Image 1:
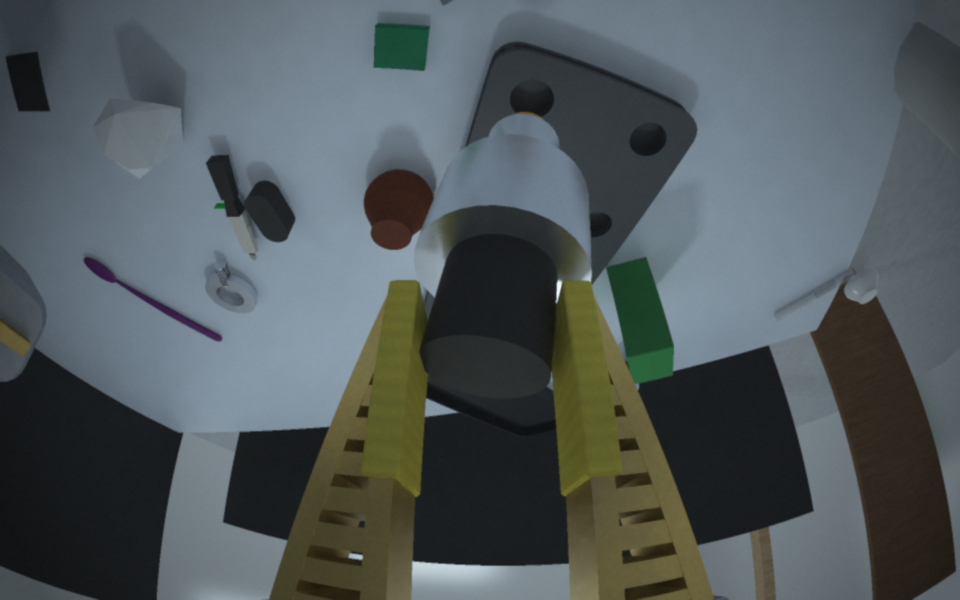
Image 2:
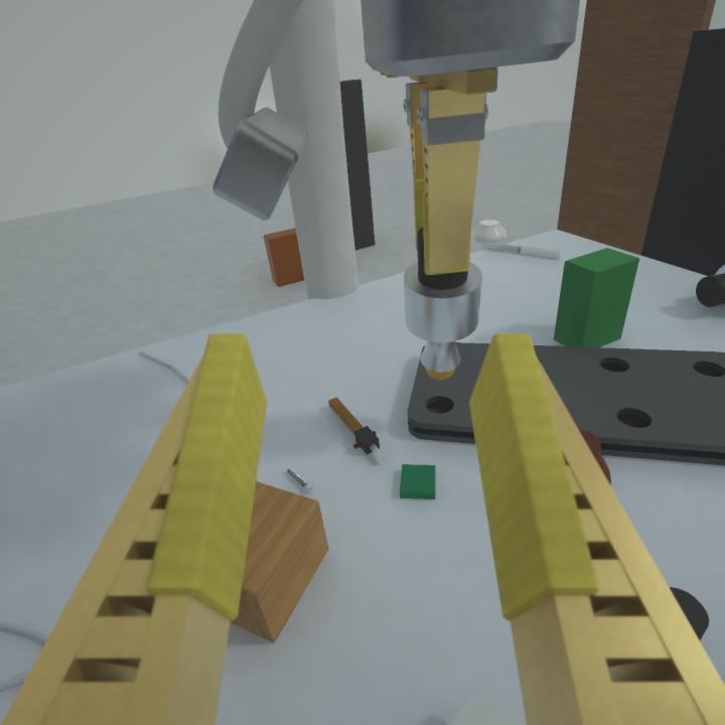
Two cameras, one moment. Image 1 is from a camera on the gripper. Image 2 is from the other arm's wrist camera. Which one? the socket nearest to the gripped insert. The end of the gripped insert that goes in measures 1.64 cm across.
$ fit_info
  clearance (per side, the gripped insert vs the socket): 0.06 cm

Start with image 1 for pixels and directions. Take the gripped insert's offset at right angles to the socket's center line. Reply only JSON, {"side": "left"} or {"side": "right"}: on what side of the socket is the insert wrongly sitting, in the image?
{"side": "left"}
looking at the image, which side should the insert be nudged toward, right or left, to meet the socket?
right
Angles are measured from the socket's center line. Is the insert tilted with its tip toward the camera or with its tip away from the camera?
It's tilted 2° with its tip away from the camera.
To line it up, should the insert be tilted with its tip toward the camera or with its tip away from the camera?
Tilt it 2° with its tip toward the camera.
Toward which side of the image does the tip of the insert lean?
Right
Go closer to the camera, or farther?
Farther.
